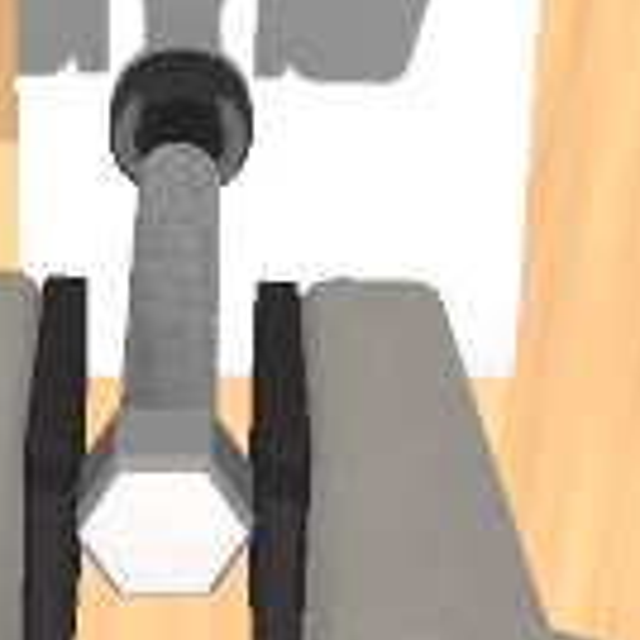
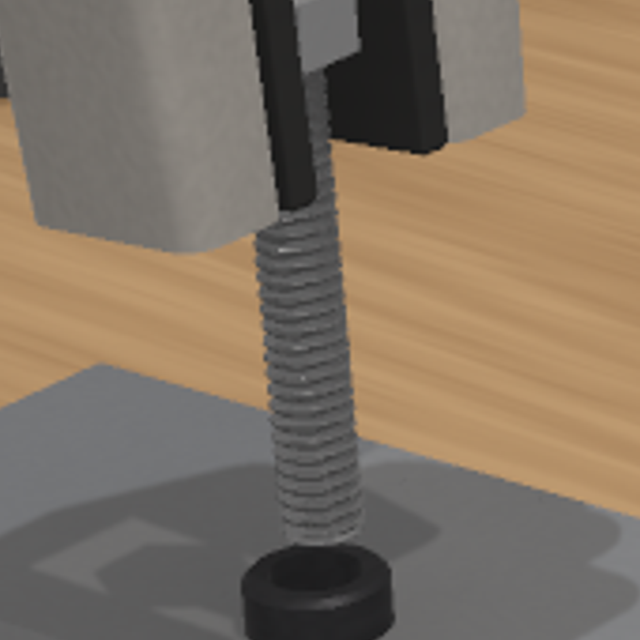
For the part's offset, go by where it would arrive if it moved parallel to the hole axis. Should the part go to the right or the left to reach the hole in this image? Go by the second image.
The left
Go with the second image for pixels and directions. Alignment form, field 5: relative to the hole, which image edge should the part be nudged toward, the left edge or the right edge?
Left edge
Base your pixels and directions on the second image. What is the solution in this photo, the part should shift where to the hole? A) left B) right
A
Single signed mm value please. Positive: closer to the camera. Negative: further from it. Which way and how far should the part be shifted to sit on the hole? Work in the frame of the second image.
-0.7
